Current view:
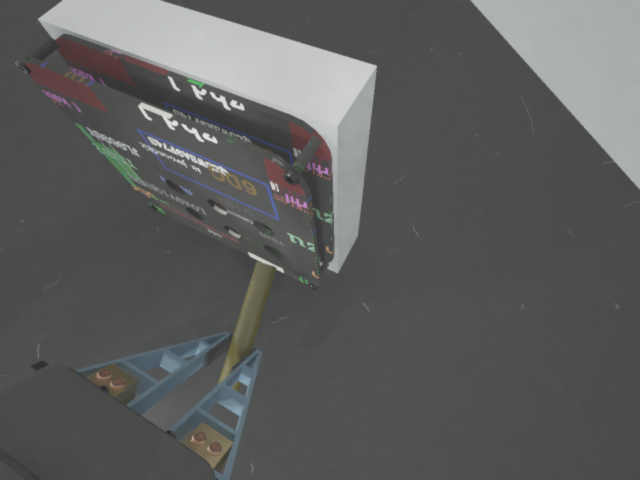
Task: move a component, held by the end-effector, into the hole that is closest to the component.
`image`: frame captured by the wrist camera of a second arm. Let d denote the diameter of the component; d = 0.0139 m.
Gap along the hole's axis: 10.0 mm
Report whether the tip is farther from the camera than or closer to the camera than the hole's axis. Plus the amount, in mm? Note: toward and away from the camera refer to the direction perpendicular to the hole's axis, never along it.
Hard to tell from this view: somewhere between 7.0 mm closer and 4.0 mm farther. A closer look or another angle would help.
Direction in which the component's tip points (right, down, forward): [0.27, -0.94, 0.21]
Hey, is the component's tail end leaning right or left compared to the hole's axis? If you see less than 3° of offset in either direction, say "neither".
Right
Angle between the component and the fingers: 65.2°
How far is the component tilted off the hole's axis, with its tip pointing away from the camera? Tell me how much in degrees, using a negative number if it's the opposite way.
-7.6
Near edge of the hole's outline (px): [274, 248]
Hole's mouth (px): [273, 251]
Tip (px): [266, 264]
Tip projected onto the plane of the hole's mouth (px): [274, 252]
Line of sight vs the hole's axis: 74.1°
